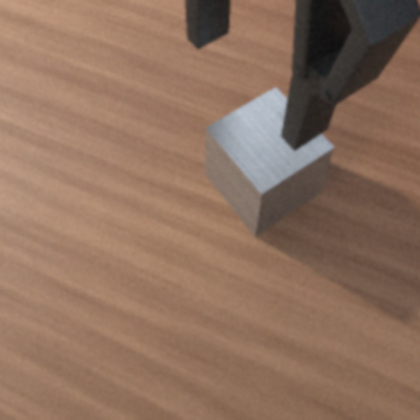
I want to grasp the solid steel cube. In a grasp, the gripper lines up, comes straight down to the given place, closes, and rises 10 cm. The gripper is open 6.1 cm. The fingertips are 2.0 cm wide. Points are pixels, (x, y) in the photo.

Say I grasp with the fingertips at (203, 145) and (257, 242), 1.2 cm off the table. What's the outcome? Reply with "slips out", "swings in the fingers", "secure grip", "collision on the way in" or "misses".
secure grip
